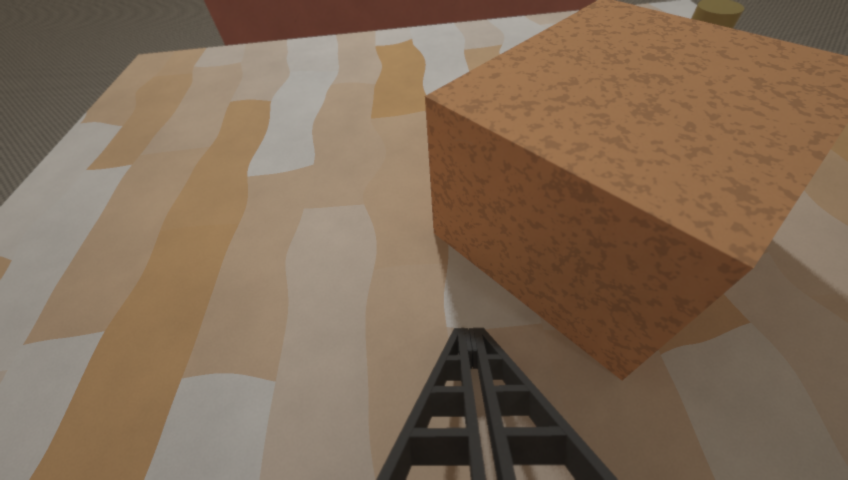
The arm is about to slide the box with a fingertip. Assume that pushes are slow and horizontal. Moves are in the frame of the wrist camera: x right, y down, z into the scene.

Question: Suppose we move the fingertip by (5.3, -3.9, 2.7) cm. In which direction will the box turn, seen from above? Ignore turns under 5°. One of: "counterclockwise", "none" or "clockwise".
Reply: none

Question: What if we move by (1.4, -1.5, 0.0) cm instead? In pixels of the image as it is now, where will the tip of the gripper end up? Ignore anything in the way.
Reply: (502, 302)

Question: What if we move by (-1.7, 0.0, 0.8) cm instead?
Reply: (430, 332)

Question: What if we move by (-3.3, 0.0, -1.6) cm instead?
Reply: (388, 347)

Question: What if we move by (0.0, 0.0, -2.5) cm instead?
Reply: (477, 355)
